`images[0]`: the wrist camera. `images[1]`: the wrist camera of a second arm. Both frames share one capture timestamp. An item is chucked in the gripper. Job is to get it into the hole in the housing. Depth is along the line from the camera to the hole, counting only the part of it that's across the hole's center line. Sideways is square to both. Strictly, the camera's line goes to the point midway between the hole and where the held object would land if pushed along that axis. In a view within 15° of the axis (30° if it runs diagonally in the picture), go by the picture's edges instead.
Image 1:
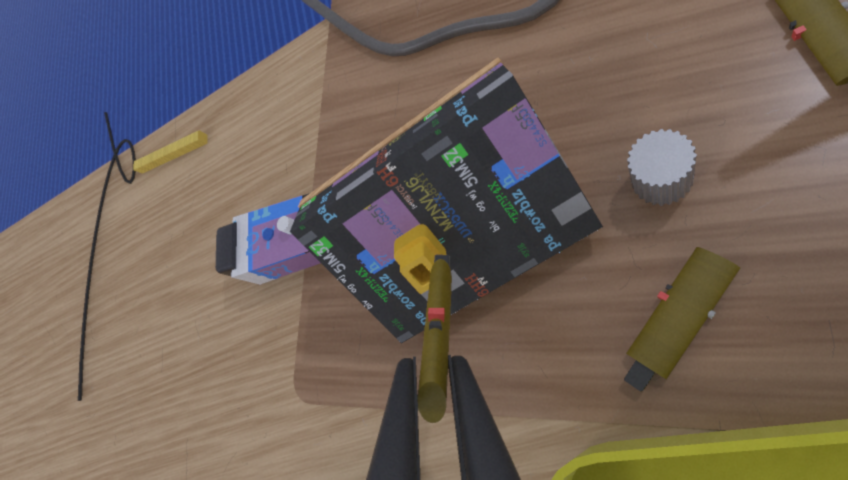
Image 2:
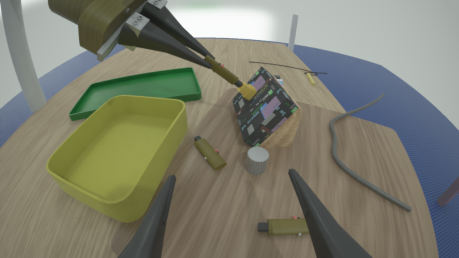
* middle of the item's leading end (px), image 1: (442, 262)
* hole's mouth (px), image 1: (422, 275)
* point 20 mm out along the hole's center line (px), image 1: (424, 314)
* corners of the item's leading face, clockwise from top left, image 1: (435, 254), (448, 254), (448, 270), (435, 269)
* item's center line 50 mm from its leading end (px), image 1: (432, 396)
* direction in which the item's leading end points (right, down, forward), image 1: [0.08, -0.56, 0.82]
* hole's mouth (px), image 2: (241, 86)
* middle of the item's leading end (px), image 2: (240, 85)
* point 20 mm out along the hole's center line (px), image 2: (228, 77)
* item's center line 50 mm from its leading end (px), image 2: (205, 59)
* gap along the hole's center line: 5.4 mm
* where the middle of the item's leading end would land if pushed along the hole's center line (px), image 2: (244, 88)
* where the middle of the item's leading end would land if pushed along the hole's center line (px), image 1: (440, 253)

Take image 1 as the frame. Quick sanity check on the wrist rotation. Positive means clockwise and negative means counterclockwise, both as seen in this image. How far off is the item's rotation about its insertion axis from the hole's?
33.8°

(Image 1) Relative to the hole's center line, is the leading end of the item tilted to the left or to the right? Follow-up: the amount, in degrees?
right, 7.1°

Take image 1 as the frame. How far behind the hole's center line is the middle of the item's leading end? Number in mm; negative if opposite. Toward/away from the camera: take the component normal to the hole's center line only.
-7.7

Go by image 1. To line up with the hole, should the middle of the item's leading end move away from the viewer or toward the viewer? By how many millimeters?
away, 7.7 mm

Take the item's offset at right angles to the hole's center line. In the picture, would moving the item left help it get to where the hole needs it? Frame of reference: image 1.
Yes

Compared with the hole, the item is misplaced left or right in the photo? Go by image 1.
Right

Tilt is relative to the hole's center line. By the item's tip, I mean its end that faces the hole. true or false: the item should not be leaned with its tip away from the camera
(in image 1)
false

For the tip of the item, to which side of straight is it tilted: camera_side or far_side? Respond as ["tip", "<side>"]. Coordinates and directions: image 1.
["tip", "camera_side"]

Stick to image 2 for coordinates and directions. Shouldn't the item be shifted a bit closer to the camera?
No

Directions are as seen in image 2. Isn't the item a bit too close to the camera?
Yes
